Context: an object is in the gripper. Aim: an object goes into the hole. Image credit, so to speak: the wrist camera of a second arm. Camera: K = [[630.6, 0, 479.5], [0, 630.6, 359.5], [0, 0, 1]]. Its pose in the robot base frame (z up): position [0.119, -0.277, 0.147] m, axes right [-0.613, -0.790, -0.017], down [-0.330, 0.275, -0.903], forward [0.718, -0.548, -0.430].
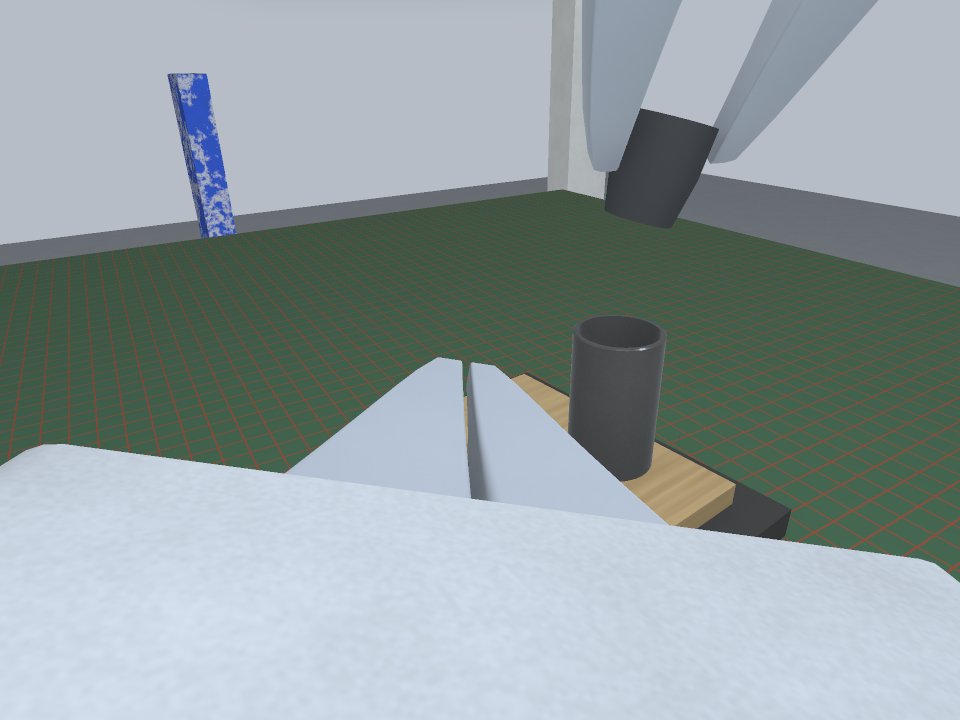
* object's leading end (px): [637, 218]
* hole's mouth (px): [619, 330]
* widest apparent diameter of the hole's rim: 83 px
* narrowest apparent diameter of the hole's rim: 31 px
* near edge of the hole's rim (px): [617, 347]
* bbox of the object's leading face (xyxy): [604, 208, 671, 228]
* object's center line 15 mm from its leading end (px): [654, 167]
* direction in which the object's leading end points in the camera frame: [-0.23, 0.90, 0.37]
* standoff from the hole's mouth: 35.3 mm
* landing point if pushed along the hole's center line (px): [627, 328]
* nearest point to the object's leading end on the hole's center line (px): [628, 220]

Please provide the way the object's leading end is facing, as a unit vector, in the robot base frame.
[0.11, 0.23, -0.97]

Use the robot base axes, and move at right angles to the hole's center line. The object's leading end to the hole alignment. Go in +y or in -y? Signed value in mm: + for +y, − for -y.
+3.7

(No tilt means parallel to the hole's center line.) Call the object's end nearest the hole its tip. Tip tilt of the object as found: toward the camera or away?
As found, the tip is tilted 7° toward the camera.

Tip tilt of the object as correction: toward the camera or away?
As correction, the tip should be tilted 7° away from the camera.

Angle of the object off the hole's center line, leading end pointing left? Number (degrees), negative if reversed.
+13

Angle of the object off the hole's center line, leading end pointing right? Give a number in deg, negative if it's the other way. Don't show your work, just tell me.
-13

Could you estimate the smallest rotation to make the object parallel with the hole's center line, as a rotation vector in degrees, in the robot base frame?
[-13, 6, 0]

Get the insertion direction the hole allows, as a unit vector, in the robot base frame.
[0.00, 0.00, -1.00]
